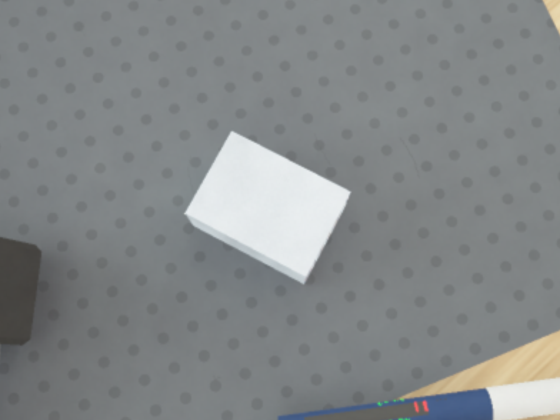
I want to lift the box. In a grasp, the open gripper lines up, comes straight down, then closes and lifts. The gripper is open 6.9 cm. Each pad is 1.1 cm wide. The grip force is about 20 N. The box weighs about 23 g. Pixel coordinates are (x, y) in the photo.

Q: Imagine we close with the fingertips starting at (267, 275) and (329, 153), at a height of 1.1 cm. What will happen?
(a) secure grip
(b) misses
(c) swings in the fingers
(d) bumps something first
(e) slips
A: a
